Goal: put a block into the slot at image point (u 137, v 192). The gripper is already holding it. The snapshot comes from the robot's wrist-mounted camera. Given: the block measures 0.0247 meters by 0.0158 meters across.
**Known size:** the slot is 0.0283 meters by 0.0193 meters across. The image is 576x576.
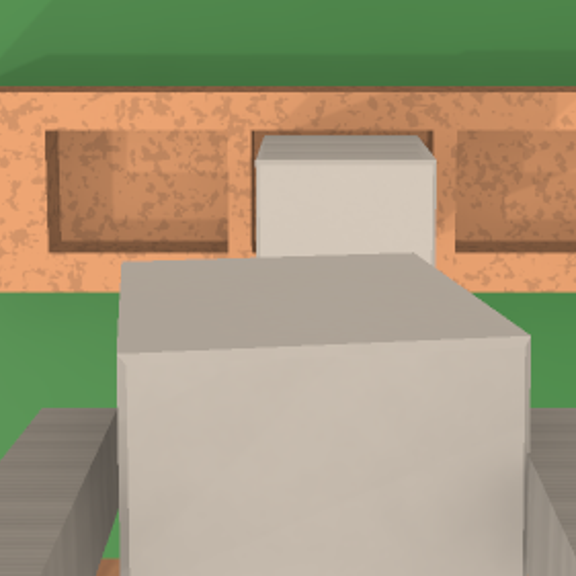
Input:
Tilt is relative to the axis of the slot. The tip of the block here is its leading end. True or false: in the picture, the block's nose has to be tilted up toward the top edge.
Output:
True
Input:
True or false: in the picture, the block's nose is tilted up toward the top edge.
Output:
False
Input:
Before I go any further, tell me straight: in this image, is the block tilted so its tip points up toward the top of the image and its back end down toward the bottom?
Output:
No
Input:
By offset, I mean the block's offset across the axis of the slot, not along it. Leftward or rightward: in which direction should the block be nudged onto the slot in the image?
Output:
Leftward
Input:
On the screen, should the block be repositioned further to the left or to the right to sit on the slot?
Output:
It should be repositioned further to the left.
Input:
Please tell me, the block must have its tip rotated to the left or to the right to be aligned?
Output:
To the right.
